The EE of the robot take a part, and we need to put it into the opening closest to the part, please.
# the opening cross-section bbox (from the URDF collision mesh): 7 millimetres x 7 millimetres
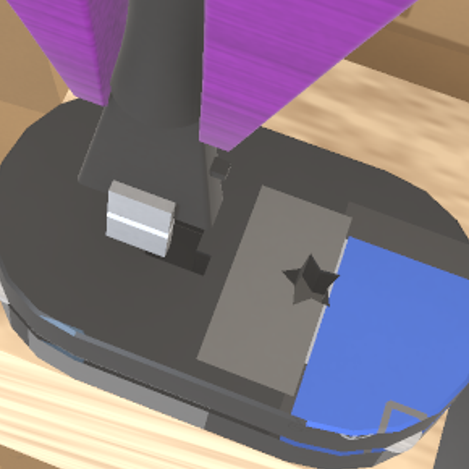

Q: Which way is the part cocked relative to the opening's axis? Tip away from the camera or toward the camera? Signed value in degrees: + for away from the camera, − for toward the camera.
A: 0
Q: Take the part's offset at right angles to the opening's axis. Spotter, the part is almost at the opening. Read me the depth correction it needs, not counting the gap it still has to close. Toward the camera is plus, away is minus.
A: -1 mm
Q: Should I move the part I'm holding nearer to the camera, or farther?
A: I should move it farther.
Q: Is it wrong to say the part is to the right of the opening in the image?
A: Yes
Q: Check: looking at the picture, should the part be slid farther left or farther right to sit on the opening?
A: Farther right
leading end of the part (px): x=146, y=221
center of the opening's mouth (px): x=183, y=234
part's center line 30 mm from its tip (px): x=165, y=61
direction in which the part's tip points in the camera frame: [-0.08, 0.54, 0.84]
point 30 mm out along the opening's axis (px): x=209, y=82
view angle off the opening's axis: 25 degrees
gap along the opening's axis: 3 mm
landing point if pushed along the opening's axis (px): x=145, y=234
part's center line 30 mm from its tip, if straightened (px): x=165, y=61
